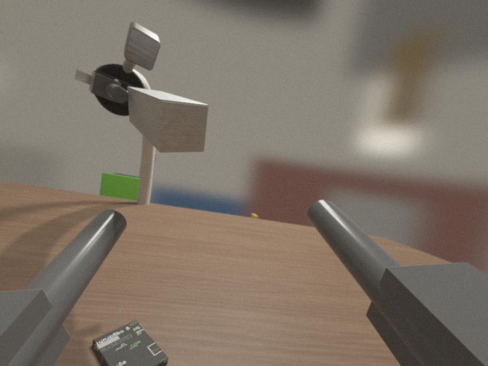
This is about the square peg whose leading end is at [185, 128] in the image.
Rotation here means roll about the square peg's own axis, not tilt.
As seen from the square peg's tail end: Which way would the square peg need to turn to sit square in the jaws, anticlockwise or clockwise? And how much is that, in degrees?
Anticlockwise, 17 degrees
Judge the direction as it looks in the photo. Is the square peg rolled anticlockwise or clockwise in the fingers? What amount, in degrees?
Anticlockwise, 17 degrees
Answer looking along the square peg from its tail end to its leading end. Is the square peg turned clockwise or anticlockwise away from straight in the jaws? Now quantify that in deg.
Clockwise, 17 degrees
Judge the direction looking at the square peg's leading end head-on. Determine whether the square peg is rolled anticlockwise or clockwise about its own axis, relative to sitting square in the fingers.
Anticlockwise
